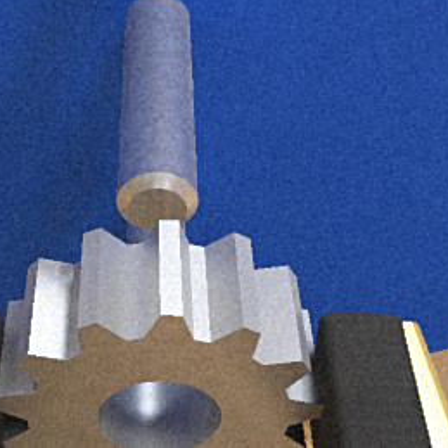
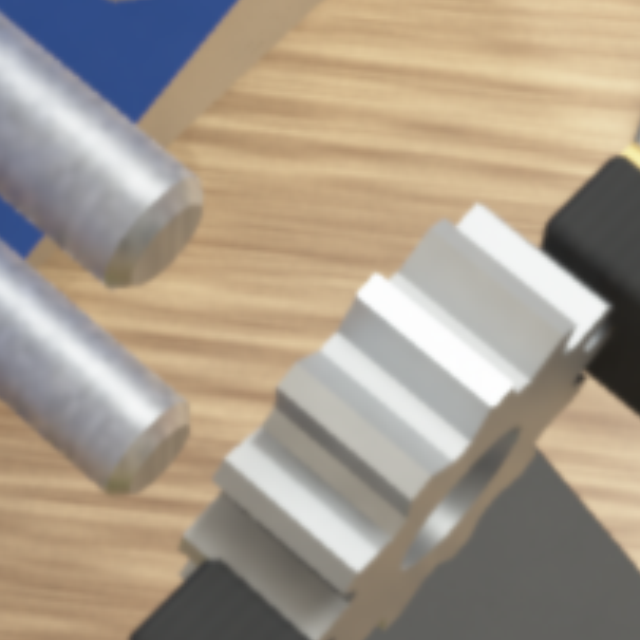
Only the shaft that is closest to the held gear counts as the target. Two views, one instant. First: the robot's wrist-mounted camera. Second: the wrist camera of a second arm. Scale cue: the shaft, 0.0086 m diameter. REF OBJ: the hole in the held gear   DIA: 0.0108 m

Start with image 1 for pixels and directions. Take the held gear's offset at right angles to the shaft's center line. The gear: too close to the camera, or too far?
Too far
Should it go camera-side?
Yes.
